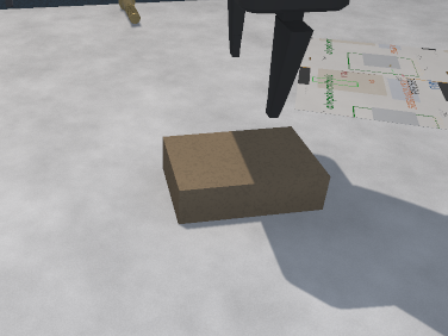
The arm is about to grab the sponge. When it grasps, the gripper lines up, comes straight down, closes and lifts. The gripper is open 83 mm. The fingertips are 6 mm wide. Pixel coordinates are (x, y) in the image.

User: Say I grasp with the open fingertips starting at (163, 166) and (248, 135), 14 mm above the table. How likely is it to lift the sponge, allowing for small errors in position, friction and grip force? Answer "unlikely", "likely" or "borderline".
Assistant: unlikely
